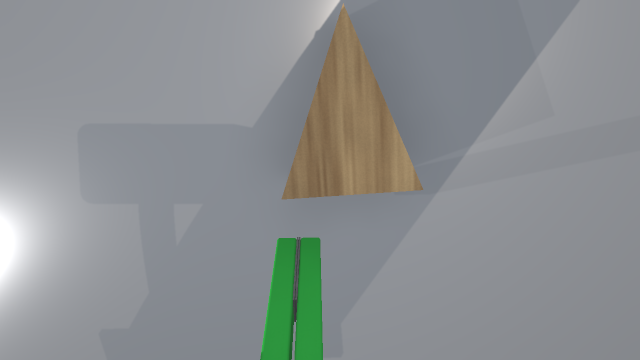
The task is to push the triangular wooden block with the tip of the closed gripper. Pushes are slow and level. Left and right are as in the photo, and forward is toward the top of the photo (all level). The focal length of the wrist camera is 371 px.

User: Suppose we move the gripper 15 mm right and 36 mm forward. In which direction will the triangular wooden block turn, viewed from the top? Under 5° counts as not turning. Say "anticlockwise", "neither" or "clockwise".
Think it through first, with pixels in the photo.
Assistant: The push goes from (299, 247) to (328, 178).
In the photo, it goes mostly up.
The center of mass is at (345, 130). Projected to the push's height, it's at (348, 134).
The push's line passes through the center of mass.
Pushing up, through the center of mass, slides it with almost no turn.
Answer: neither

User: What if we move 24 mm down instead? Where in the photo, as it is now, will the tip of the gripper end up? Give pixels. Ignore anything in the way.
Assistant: (301, 229)
